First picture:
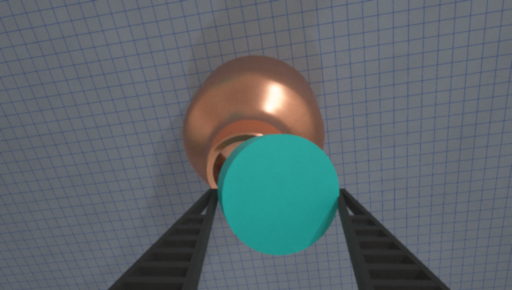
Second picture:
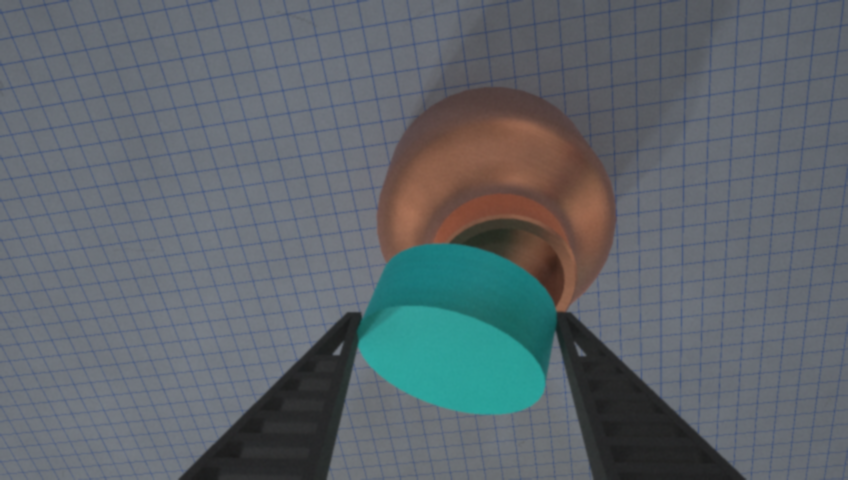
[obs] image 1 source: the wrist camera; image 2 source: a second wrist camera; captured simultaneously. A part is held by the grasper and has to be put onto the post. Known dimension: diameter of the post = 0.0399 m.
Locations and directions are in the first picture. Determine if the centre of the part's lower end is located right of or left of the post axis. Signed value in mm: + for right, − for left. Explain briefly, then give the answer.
Leading end at [270, 188], post at [248, 173]
Gap along the axis ≈ 11.4 mm
Pushed straight on, it lands at [271, 174]
Its miss has a component of 22.6 px right
Scale that way ≈ 2.21 px/mm
Offset = 22.6 / 2.21 = 10.2 mm
Answer: 10.2

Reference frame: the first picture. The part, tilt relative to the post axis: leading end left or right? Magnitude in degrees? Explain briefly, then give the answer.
Leading end at [270, 188]
10 mm back along its center line: [277, 191]
If it were straight, that would be at [270, 201]
The difference has a component of 5.5 px right
At about 2.52 px/mm, that's 5.5 / 2.52 = 2.2 mm
Its back end leans asin(2.2 / 10) = 13° that way, so its leading end points left
Answer: Left, 13 degrees

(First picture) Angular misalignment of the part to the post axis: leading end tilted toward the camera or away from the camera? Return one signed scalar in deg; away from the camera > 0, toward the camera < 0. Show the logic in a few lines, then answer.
Leading end at [270, 188]
10 mm back along its center line: [277, 191]
If it were straight, that would be at [270, 201]
The difference has a component of 8.7 px toward the camera
At about 2.13 px/mm, that's 8.7 / 2.13 = 4.1 mm
Its back end leans asin(4.1 / 10) = 24° that way, so its leading end points away from the camera
Answer: 24
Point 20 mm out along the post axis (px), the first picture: [245, 198]
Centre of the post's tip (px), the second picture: [503, 283]
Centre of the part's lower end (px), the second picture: [466, 303]
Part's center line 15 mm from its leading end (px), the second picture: [451, 353]
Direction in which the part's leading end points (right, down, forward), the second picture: [0.29, -0.73, 0.63]
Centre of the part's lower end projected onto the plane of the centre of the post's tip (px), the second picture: [465, 281]

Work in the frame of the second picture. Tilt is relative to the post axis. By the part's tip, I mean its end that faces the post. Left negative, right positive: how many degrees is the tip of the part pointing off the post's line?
17°

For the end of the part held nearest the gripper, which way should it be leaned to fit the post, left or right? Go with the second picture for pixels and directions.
right
